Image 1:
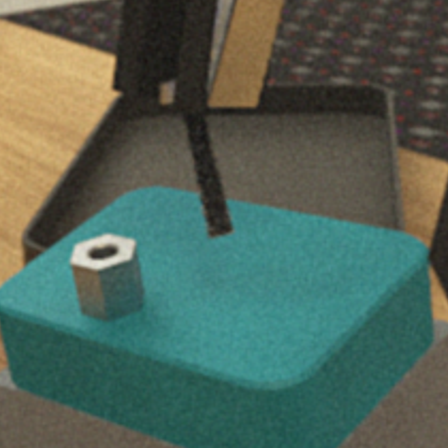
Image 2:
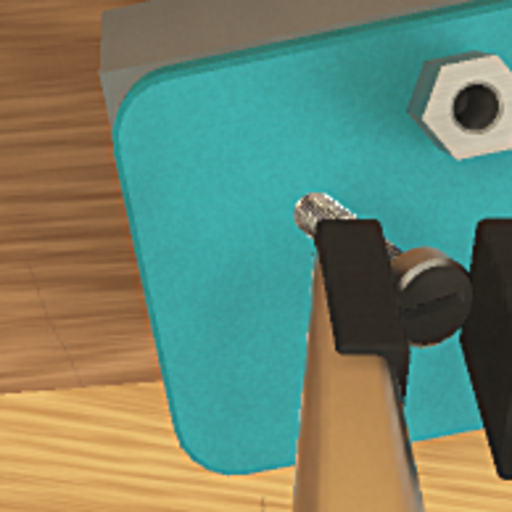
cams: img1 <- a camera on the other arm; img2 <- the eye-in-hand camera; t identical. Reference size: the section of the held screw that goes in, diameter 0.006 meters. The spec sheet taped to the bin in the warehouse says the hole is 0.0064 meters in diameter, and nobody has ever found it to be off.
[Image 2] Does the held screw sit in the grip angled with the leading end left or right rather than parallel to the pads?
left
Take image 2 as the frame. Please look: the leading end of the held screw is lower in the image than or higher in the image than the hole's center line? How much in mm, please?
lower, 14 mm
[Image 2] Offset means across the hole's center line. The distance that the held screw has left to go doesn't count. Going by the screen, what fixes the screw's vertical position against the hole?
Bring it higher
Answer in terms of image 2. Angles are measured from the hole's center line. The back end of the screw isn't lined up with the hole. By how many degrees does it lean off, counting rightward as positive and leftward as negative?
+20°
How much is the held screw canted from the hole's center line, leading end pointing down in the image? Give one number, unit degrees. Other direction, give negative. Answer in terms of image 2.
-11
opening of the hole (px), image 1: [103, 251]
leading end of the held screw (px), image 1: [221, 235]
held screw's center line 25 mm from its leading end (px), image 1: [194, 117]
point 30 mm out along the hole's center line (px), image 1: [78, 127]
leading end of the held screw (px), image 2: [312, 211]
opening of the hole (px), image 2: [476, 107]
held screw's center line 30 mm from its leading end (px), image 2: [419, 293]
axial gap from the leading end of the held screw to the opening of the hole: 5 mm
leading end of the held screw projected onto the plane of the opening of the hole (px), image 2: [309, 206]
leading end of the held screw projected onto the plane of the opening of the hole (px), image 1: [224, 254]
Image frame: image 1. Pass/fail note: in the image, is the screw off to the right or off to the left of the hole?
Off to the right
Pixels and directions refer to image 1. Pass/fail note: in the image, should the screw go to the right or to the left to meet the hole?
To the left
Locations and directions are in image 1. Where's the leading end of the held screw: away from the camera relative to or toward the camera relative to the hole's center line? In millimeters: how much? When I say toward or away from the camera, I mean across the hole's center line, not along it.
toward, 10 mm
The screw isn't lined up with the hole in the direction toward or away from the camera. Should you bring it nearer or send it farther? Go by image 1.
Farther
